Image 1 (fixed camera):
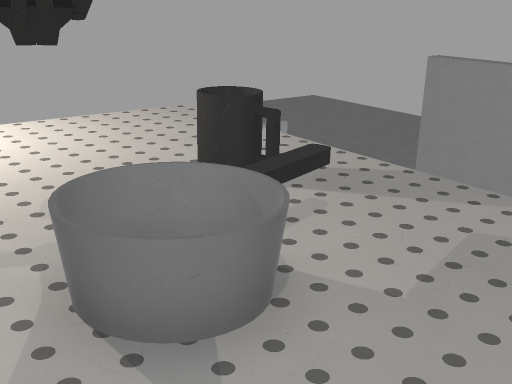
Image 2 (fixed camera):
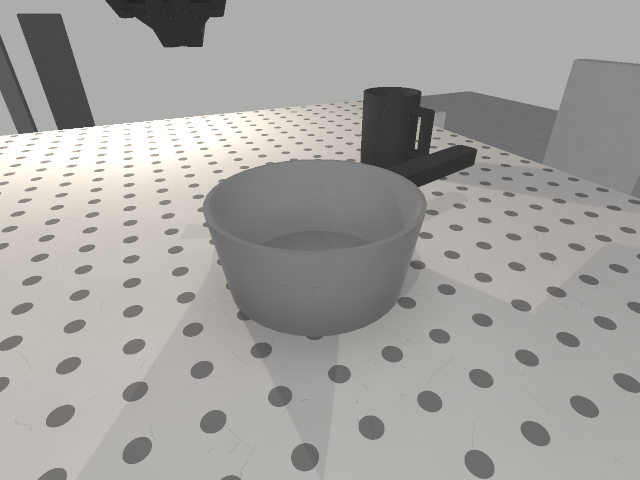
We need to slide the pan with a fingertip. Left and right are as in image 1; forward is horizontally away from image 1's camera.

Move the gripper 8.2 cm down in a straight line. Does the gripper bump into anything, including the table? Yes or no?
No
